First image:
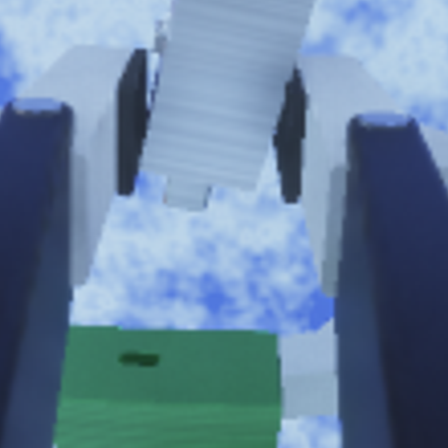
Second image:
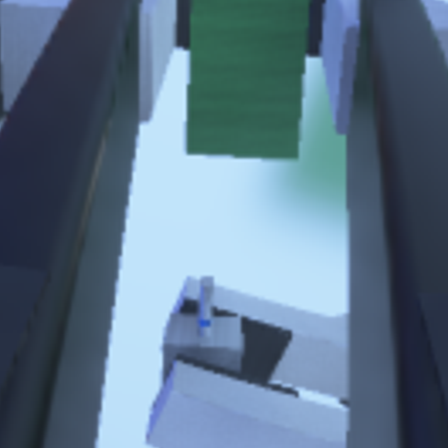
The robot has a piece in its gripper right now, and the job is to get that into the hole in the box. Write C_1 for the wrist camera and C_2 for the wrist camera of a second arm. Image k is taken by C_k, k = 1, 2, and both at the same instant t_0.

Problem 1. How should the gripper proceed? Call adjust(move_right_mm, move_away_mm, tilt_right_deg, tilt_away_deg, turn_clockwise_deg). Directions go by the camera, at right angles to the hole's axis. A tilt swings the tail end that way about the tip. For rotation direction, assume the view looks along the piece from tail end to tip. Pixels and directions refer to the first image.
adjust(-6.6, -3.2, -11, 1, -1)
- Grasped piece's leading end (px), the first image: (184, 205)
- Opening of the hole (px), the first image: (139, 358)
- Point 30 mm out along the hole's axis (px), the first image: (136, 215)
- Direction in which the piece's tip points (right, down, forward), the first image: [-0.21, 0.84, 0.49]
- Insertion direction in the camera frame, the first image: [-0.03, 0.87, 0.50]
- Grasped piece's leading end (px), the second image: (207, 280)
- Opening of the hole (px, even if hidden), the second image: (238, 115)
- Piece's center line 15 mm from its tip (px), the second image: (202, 357)
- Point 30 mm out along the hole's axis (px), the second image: (228, 269)
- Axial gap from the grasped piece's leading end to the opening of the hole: 29.1 mm
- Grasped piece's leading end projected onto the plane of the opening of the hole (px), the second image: (215, 125)
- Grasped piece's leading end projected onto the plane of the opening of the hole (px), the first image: (181, 343)
